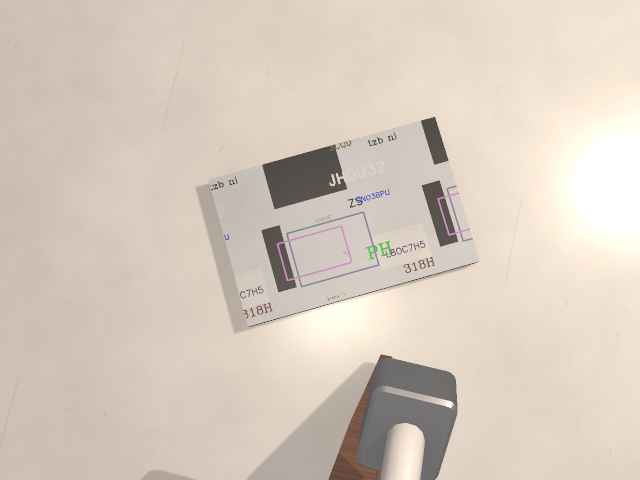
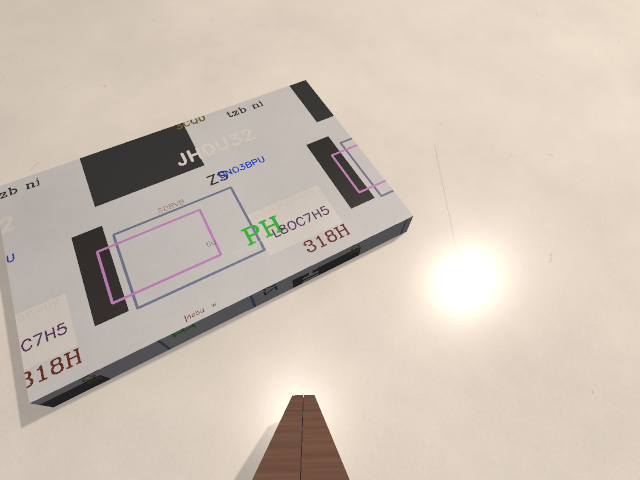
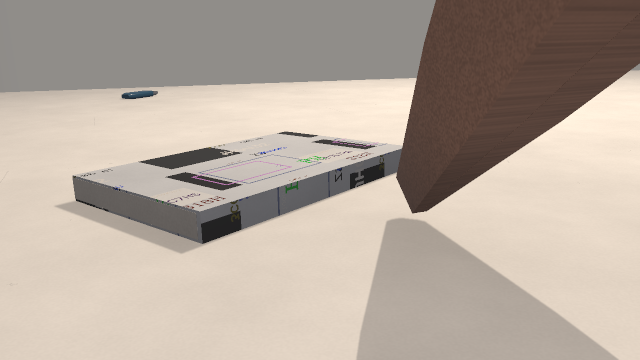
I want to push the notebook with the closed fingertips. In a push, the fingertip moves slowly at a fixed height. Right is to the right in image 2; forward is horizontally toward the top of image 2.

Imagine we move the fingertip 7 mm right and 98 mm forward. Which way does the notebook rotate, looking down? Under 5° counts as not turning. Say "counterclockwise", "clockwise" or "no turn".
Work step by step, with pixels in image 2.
The push goes from (303, 415) to (325, 155).
In image 2, it goes mostly up.
The center of mass is at (205, 210).
The push's line passes right of the center of mass.
Pushing up, right of the center of mass, turns it counterclockwise.
Answer: counterclockwise
